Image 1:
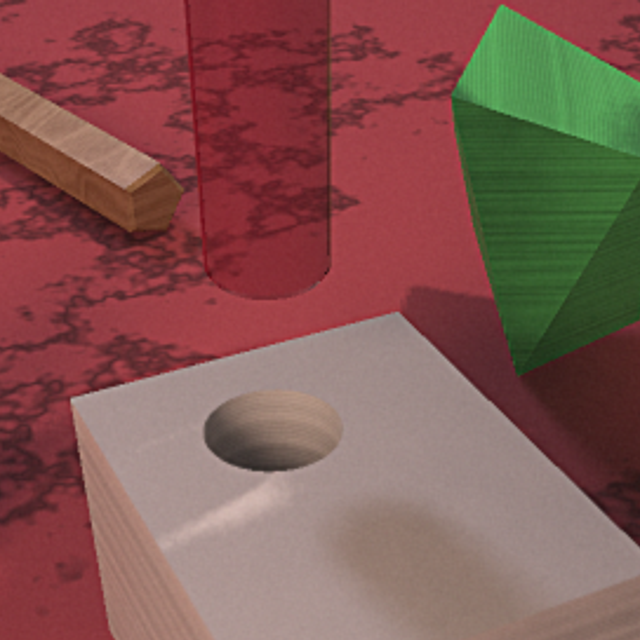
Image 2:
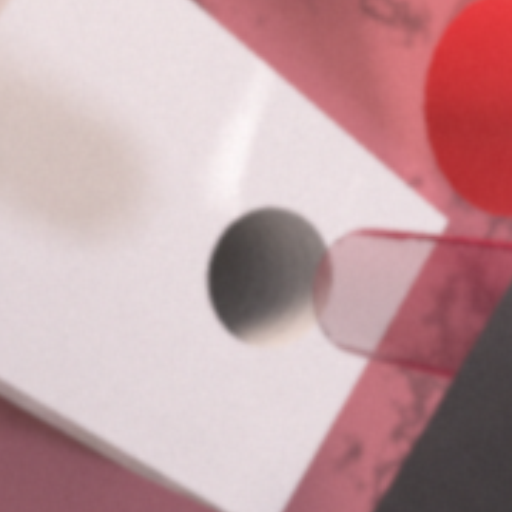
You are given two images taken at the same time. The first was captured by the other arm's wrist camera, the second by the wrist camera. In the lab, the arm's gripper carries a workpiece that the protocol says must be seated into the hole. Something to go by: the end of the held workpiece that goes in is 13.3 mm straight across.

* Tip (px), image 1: (267, 271)
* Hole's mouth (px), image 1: (273, 429)
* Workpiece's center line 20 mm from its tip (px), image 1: (260, 81)
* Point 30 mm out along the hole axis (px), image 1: (262, 185)
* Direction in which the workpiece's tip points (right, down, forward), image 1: [0.00, 0.75, 0.66]
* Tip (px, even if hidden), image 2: (364, 291)
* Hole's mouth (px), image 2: (271, 278)
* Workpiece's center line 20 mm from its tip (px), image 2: (480, 312)
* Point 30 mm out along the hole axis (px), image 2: (419, 303)
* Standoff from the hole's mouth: 20.7 mm
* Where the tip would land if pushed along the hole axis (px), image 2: (267, 275)
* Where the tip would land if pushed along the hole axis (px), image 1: (275, 431)

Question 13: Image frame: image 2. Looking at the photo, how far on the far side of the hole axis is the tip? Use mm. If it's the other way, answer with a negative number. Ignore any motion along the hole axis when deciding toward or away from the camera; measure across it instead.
-0.5
